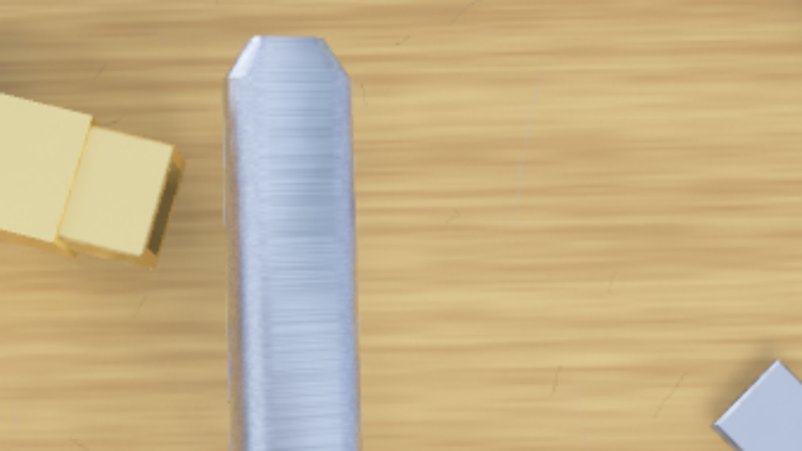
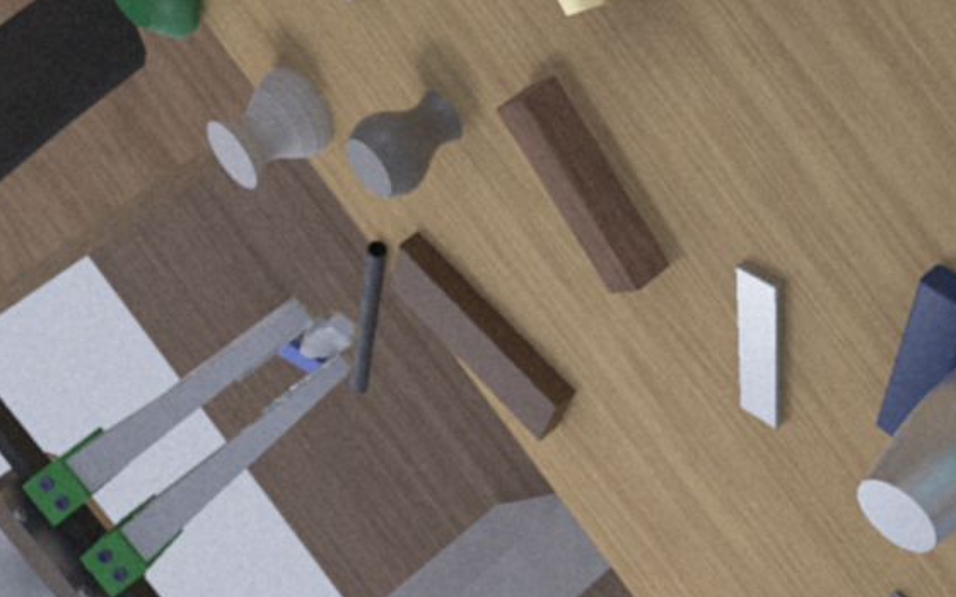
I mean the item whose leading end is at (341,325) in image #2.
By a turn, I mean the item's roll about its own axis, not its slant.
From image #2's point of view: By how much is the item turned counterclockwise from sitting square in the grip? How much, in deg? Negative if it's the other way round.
20
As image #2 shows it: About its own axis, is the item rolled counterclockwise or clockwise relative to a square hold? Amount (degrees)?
Counterclockwise, 20°
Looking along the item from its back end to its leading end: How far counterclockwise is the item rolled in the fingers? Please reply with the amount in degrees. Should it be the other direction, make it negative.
-20
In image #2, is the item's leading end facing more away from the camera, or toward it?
Toward
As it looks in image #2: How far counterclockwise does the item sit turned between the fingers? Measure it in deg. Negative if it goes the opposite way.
20
